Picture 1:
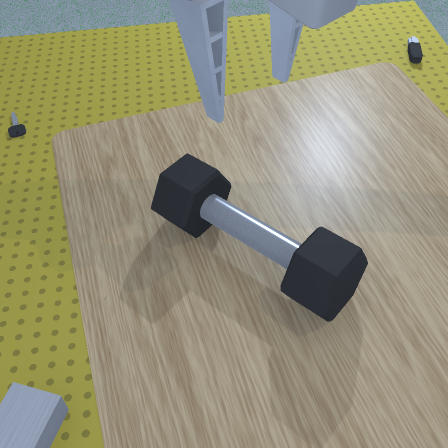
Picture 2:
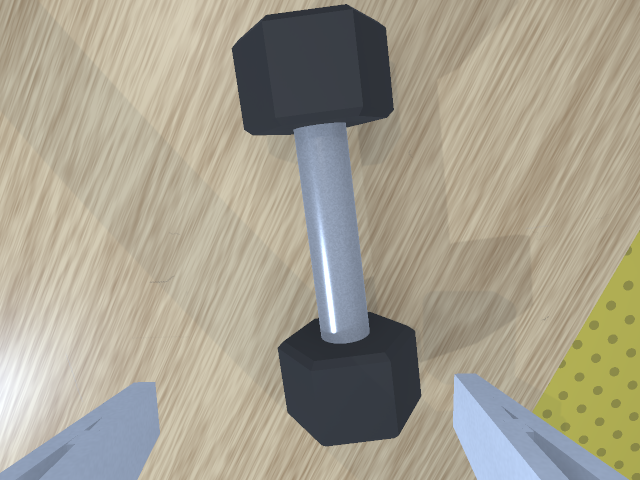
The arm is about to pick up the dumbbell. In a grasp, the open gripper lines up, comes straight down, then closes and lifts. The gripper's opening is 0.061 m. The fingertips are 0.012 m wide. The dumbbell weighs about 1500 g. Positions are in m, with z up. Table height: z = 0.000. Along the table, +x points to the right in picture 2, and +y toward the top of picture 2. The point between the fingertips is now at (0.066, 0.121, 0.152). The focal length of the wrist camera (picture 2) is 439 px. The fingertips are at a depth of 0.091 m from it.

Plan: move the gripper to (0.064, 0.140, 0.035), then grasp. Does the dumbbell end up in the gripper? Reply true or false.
false

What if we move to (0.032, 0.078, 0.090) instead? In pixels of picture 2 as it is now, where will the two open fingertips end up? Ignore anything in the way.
(133, 424) and (302, 420)
